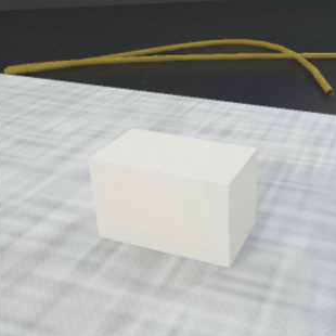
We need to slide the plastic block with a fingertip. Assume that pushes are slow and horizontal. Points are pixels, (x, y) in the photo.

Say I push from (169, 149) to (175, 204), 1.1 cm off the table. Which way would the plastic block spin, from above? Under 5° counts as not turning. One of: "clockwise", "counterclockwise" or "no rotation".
counterclockwise
